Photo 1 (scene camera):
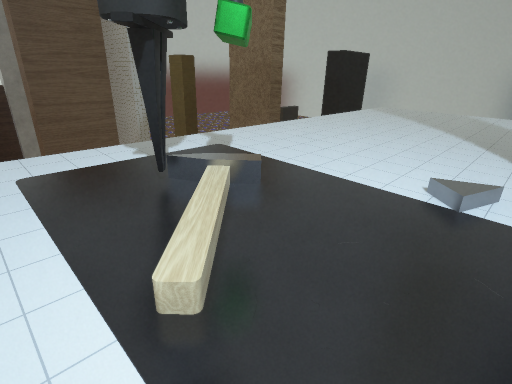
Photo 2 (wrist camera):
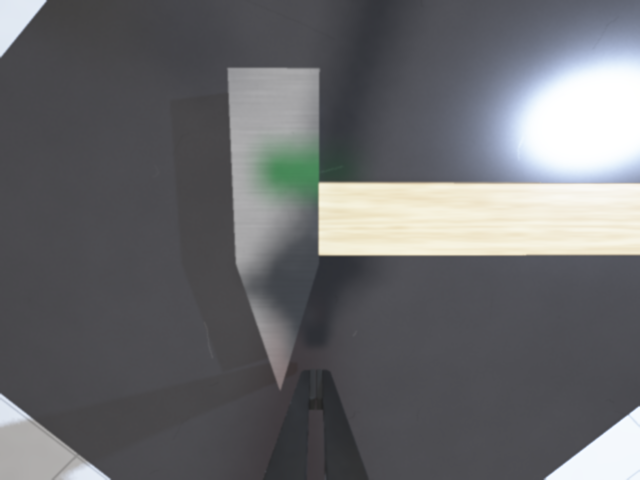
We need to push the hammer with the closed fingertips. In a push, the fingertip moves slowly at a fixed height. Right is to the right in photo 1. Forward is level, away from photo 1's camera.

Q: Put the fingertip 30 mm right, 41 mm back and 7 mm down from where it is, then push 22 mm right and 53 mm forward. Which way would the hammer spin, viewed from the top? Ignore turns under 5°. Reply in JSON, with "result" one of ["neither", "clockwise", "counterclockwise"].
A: {"result": "clockwise"}
